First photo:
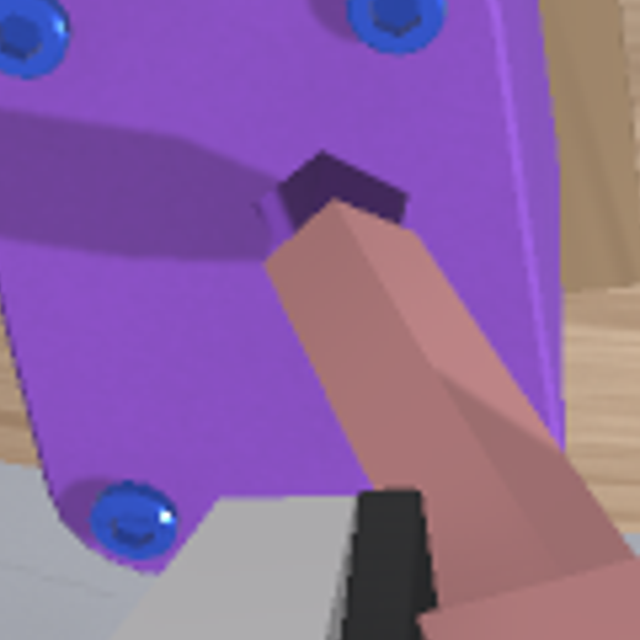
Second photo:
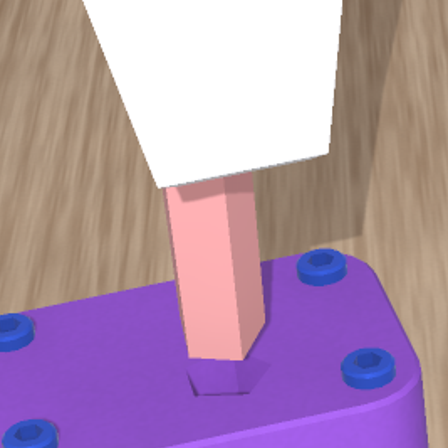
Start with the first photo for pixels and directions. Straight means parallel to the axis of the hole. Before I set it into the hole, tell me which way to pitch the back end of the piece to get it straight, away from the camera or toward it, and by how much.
Away from the camera by 6°
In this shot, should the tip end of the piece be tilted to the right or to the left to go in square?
It should be tilted to the right.
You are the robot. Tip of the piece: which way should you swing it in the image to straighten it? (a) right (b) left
a
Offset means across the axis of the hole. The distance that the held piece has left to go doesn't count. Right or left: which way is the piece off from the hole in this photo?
It's off to the right.
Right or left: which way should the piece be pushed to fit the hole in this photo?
It should be pushed to the left.
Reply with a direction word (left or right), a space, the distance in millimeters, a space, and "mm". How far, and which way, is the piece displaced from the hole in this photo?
right 0.9 mm
